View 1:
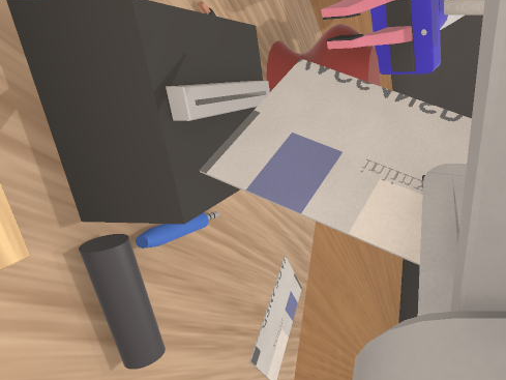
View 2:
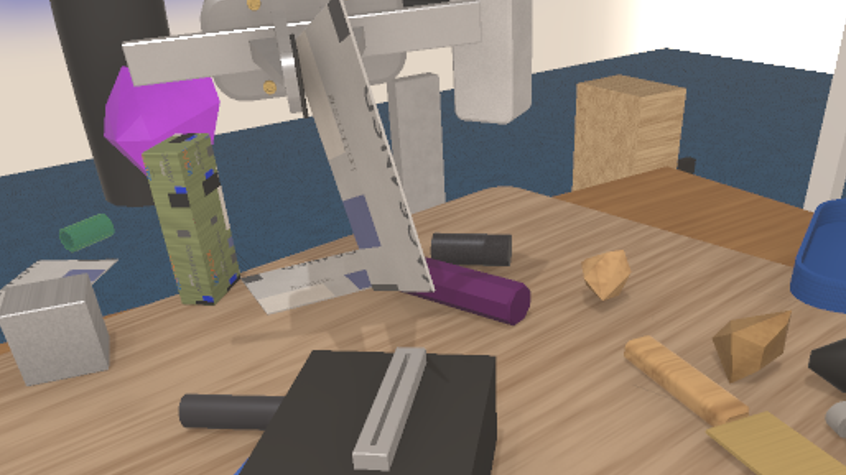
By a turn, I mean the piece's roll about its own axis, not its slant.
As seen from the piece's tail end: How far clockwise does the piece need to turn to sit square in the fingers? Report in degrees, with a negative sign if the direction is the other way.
17

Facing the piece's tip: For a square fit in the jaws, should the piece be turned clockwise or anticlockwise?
Anticlockwise

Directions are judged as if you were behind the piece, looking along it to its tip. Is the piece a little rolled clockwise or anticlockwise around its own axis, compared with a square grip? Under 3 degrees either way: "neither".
Anticlockwise
